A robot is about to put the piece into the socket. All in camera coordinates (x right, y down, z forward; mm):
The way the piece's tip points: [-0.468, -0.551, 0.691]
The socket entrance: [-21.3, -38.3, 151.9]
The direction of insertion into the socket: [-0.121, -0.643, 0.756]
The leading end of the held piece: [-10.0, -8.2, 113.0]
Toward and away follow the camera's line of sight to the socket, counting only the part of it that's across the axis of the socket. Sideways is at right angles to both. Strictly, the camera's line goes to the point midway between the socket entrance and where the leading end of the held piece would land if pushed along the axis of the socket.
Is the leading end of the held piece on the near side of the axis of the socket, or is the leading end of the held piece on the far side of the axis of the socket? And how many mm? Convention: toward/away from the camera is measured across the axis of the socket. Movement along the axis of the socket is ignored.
Near side, 2 mm

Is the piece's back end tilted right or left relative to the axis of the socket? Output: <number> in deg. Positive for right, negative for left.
+21

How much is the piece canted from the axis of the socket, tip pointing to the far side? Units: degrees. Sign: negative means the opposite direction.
+2

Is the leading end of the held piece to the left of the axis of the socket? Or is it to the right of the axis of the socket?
Right
